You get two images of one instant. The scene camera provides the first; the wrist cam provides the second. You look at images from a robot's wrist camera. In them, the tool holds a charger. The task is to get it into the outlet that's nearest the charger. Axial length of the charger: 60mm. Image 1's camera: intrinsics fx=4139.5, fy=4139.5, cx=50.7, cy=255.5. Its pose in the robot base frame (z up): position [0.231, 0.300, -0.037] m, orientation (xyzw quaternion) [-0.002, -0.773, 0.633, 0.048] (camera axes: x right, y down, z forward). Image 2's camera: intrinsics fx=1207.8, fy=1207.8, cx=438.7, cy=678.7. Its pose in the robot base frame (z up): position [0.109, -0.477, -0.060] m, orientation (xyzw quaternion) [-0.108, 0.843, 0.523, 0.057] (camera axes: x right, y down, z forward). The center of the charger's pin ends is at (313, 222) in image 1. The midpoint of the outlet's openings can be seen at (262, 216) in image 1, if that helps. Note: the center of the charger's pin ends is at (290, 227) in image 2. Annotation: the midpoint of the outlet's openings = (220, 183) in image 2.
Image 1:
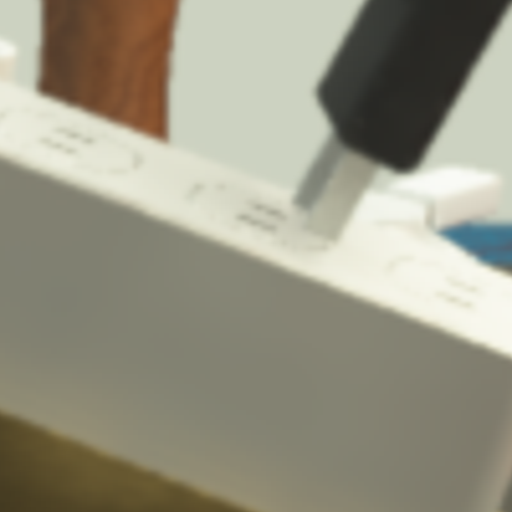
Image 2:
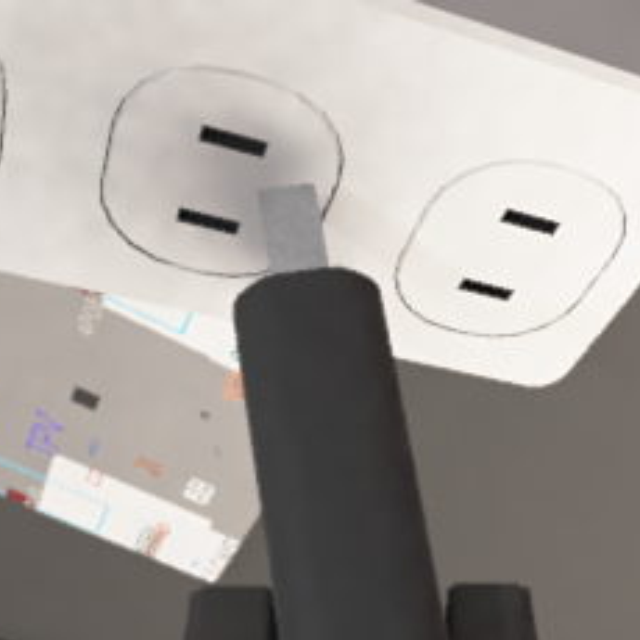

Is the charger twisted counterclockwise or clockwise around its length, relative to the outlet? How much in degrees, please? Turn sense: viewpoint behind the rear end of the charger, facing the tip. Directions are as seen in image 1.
Counterclockwise, 20°
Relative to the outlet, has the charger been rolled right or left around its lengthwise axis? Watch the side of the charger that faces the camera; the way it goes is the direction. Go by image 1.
Right
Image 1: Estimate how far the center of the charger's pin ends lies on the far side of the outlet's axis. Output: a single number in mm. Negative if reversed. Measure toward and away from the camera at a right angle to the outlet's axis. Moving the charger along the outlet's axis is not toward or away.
-2.1
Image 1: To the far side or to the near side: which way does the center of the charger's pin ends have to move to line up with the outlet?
Far side
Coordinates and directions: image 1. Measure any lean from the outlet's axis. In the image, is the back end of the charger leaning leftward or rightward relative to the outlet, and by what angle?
Rightward, 9°
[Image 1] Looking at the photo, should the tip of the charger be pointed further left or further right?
It should be pointed further right.
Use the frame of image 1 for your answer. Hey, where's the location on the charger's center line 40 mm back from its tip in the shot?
(429, 15)
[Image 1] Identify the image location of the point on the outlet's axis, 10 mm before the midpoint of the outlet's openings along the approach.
(282, 161)
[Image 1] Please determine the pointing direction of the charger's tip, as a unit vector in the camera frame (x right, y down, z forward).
[-0.46, 0.85, 0.25]
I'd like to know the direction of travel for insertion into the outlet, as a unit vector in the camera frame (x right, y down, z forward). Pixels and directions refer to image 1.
[-0.33, 0.92, 0.24]
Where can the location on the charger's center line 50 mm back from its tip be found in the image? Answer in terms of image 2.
(358, 630)
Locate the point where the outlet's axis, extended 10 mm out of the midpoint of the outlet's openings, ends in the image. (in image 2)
(217, 255)
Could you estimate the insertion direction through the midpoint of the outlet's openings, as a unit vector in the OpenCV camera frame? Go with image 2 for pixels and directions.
[-0.03, -0.93, 0.36]
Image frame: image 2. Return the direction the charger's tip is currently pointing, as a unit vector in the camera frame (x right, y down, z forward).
[-0.18, -0.93, 0.31]
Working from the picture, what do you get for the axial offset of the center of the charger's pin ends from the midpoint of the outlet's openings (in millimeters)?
2.5 mm
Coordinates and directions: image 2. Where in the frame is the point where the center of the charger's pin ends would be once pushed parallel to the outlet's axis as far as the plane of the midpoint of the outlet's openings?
(290, 210)
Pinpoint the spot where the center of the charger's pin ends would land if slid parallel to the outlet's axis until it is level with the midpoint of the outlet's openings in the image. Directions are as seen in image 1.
(308, 236)
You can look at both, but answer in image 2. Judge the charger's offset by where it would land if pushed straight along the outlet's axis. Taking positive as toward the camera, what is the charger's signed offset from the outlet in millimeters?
-3.2 mm
